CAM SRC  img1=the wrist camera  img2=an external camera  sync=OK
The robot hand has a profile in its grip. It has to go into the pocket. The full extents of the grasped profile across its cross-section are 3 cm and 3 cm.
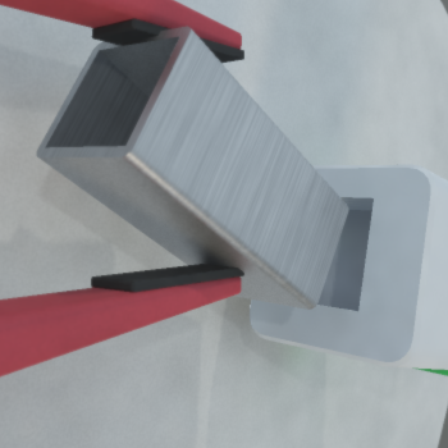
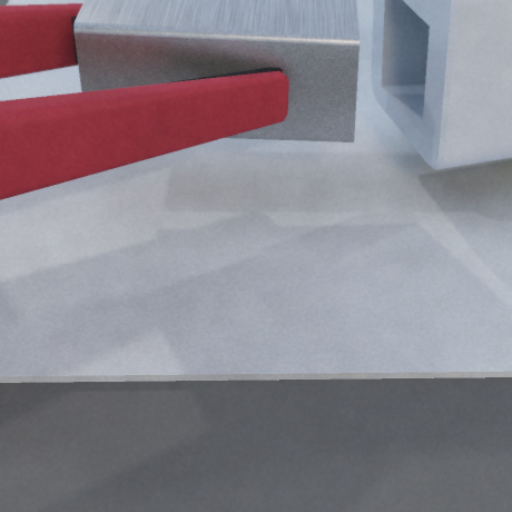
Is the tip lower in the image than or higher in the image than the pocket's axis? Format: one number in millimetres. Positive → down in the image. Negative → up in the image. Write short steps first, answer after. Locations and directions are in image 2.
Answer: Tip at (354, 68), pocket at (403, 58)
Gap along the axis ≈ 15.2 mm
Pushed straight in, it lands at (407, 62)
Its miss has a component of 4.2 px down in the image
Scale that way ≈ 3.75 px/mm
Offset = 4.2 / 3.75 = 1.1 mm
Answer: 1.1
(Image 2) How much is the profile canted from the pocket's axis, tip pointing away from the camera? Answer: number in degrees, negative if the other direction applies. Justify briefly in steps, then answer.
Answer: If it were straight, the profile would be seen about 71° from end-on
It's seen about 87° from end-on
Its tail end leans 87 - 71 = 16° away from the camera, so its tip points toward the camera
Answer: -16
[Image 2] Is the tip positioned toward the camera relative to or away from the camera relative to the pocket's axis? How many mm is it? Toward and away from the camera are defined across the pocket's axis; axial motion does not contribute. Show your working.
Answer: Image 2: tip at (354, 68), pocket at (403, 58)
Image 1: tip at (286, 250), pocket at (319, 249)
Let g be the gap along the axis, d the offset away from image 2's camera, and s the offset downward in image 2
s ≈ 1.1 mm
In image 2 it looks 13.3 mm out along the axis: 0.93 g + 0.36 d = 13.3
In image 1 it looks 2.6 mm across the axis (down is positive): -0.83 d + 0.56 s = 2.6
Solving: g = 15.2 mm, d = -2.4 mm
Answer: toward, 2.4 mm
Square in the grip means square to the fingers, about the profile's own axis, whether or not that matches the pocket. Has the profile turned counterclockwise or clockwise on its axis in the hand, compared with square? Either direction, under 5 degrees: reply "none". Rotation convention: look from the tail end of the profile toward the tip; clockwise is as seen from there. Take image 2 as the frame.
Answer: none
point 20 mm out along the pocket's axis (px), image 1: (276, 237)
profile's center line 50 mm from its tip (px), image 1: (170, 146)
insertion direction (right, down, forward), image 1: [0.65, 0.22, 0.73]
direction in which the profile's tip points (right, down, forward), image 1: [0.54, 0.51, 0.67]
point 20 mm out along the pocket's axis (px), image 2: (334, 67)
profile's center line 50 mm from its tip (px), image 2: (164, 60)
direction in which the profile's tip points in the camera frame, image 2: [0.99, 0.02, 0.10]
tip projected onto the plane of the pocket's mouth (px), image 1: (318, 258)
